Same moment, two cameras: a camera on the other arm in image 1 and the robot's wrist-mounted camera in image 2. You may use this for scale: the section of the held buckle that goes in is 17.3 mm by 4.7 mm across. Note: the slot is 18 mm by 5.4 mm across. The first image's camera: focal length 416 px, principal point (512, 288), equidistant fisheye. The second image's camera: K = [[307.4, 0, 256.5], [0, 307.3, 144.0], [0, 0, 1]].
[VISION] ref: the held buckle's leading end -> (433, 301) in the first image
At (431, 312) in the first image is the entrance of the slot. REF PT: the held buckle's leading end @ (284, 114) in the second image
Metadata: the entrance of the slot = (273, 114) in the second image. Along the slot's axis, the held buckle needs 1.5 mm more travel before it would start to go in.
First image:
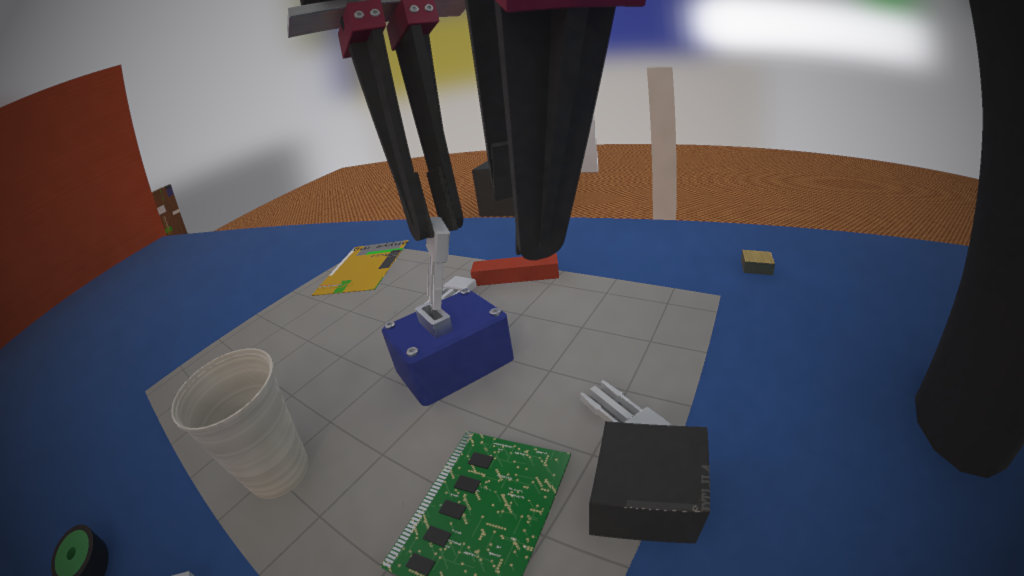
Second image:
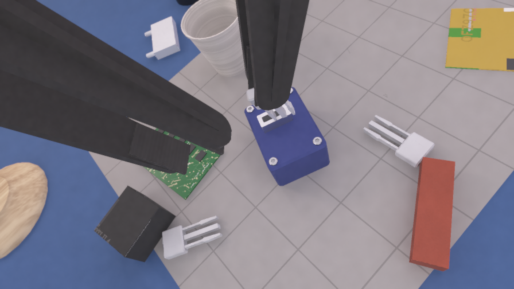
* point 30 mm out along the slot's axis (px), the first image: (419, 262)
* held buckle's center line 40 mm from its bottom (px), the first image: (437, 235)
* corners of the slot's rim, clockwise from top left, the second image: (261, 117), (283, 106), (286, 112), (263, 122)
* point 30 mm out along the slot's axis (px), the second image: (263, 89)
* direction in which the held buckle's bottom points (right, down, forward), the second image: [0.35, 0.22, 0.91]
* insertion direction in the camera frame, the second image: [0.27, 0.47, 0.84]
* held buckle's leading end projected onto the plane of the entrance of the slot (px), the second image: (284, 115)
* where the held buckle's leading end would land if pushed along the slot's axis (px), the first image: (434, 304)
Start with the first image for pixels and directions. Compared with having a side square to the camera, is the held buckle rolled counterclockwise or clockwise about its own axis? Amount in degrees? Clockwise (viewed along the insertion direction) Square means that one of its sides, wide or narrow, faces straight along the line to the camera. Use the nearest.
counterclockwise, 13.8°
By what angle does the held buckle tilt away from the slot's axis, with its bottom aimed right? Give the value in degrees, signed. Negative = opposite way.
-14.7
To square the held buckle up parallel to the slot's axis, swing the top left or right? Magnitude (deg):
left, 14.7°
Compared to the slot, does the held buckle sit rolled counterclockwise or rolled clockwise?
clockwise
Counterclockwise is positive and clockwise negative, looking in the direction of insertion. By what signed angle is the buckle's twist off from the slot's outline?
-13.8°
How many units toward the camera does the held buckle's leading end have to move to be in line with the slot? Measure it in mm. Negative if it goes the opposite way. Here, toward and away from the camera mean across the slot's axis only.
8.0
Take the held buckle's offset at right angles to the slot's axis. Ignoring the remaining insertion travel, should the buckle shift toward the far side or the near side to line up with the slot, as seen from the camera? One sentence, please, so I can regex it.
It should shift toward the near side.
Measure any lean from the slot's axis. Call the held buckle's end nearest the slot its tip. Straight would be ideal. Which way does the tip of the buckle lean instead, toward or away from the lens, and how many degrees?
Away from the lens, 5.5°
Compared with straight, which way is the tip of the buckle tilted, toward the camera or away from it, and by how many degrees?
Away from the camera, 5.5°
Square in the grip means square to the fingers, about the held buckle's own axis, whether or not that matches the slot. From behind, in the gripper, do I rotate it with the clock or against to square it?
against
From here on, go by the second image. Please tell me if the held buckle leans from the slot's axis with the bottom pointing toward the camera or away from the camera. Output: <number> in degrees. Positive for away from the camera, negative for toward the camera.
13.1
